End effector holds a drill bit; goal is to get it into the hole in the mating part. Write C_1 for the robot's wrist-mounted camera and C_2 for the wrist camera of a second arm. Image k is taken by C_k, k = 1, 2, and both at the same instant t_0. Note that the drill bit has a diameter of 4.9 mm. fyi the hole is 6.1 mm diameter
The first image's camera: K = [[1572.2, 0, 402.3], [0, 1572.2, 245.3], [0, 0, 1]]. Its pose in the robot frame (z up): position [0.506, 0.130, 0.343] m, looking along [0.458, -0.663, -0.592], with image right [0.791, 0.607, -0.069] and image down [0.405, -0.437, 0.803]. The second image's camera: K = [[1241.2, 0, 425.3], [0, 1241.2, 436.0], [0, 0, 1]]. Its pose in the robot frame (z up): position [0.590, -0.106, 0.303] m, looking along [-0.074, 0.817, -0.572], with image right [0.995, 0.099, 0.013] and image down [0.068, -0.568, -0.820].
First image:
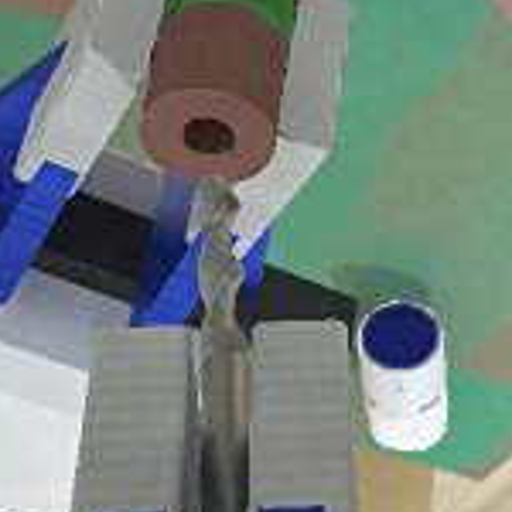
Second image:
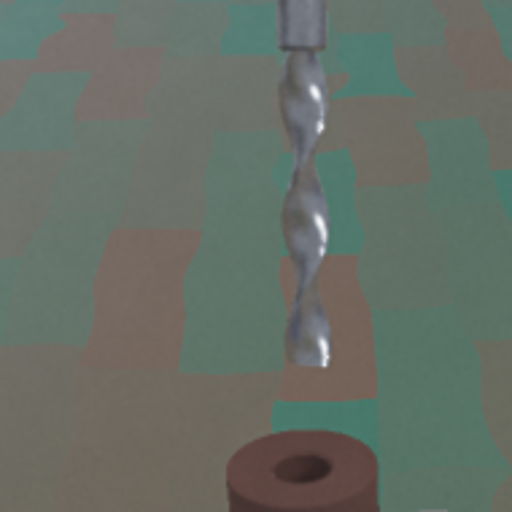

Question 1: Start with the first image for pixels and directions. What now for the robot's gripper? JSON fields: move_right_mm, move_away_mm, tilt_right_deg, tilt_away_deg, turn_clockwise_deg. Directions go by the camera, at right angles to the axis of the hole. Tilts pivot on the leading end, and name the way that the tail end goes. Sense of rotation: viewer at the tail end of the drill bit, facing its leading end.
{"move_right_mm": -2.1, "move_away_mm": 3.3, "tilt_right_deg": -6, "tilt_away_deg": 14, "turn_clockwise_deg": 0}
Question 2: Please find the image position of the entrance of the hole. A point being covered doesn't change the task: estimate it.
(207, 138)
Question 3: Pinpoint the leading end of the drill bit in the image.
(218, 186)
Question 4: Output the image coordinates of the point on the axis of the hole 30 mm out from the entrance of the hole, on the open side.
(173, 340)
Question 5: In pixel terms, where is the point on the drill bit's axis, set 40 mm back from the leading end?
(226, 428)
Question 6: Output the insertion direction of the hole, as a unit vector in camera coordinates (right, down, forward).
[0.04, -0.75, 0.66]
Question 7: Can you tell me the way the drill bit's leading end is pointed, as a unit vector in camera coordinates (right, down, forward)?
[-0.11, -0.58, 0.80]
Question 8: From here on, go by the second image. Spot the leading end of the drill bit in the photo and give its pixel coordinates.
(308, 363)
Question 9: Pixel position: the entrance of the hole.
(302, 466)
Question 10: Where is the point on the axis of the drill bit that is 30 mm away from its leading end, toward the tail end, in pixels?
(302, 64)
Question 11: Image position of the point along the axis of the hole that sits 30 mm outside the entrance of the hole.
(285, 194)
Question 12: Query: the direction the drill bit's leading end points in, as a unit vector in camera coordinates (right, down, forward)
[0.00, 0.97, 0.25]
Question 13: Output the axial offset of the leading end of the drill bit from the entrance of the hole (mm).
10.3 mm
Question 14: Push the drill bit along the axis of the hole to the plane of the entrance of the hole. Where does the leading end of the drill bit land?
(313, 448)
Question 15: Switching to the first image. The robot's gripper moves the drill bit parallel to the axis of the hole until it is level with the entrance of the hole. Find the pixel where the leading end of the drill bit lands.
(228, 121)
